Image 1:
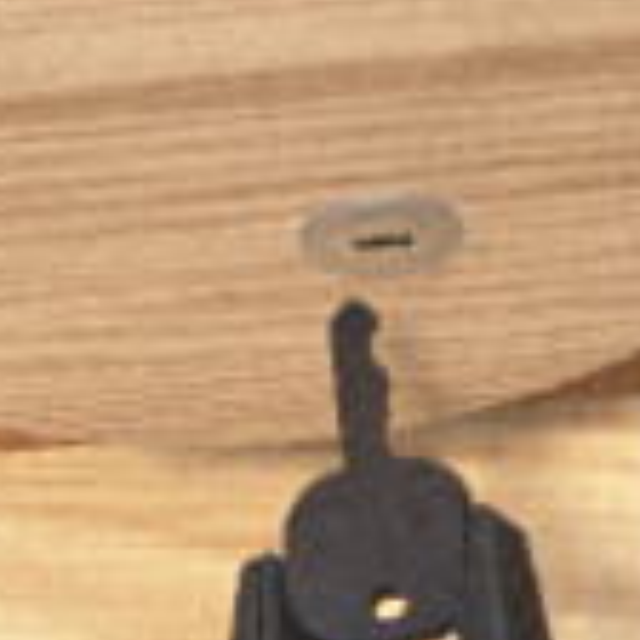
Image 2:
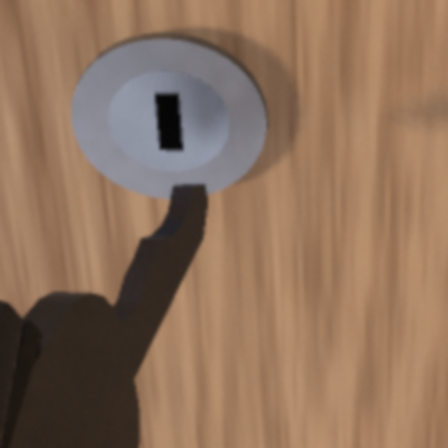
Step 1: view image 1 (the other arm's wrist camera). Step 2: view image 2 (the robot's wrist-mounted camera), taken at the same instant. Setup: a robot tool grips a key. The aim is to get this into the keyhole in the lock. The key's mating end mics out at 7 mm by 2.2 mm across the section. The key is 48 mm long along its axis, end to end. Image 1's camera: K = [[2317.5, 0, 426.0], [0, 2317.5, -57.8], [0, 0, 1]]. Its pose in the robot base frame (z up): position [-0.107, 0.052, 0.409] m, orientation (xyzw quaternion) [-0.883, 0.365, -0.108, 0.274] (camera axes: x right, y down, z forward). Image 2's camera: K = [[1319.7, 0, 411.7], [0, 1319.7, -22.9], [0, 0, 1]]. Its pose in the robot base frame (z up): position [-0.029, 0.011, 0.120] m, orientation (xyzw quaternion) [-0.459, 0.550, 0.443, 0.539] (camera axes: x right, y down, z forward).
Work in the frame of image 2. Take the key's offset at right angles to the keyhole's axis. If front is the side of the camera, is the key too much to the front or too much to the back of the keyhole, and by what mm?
Too much to the back, 3.3 mm.
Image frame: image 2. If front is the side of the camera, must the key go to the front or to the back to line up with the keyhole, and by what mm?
To the front, 3.3 mm.
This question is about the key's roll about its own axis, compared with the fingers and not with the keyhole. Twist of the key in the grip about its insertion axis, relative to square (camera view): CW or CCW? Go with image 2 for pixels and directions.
CW
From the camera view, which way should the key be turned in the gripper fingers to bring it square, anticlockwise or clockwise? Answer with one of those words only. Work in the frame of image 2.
anticlockwise
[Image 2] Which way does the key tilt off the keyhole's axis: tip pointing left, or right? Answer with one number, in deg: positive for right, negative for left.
11
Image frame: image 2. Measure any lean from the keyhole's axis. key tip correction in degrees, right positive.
-11
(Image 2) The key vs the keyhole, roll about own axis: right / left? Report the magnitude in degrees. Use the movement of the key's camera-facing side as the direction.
7° left
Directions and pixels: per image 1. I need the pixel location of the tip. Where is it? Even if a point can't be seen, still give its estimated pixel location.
[353, 304]
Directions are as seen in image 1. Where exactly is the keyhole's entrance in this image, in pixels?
[381, 242]
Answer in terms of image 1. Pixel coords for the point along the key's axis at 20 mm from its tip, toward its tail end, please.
[369, 437]
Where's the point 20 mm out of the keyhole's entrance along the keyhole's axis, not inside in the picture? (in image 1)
[395, 387]
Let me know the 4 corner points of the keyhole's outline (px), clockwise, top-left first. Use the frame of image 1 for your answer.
[352, 240], [410, 234], [411, 244], [353, 249]
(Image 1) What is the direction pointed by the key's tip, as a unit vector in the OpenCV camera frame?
[-0.12, -0.70, 0.70]
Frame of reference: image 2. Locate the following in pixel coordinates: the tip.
[196, 192]
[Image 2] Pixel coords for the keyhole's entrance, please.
[169, 122]
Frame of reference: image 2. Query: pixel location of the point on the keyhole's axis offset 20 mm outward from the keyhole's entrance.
[139, 244]
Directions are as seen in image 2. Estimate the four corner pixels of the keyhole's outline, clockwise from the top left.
[154, 93], [179, 93], [183, 150], [159, 150]
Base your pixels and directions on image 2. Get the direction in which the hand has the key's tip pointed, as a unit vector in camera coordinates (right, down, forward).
[0.16, -0.45, 0.88]
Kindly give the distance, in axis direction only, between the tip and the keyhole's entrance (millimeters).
6.6
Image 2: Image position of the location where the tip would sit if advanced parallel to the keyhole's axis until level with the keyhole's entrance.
[204, 154]
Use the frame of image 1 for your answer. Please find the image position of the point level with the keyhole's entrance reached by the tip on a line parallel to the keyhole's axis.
[349, 257]
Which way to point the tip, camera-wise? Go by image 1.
Toward the camera.
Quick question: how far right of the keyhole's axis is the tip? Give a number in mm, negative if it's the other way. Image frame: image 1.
-4.3
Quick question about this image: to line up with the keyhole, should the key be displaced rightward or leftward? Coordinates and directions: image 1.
It should be displaced rightward.
